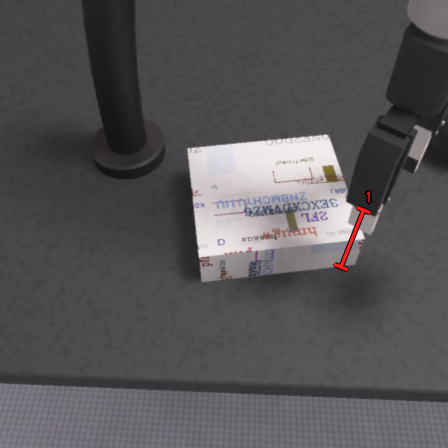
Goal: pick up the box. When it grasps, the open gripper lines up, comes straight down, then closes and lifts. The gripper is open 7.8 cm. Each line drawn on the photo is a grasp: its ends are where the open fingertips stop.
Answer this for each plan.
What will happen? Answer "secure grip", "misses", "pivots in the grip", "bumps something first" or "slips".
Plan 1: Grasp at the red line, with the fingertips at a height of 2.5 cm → slips
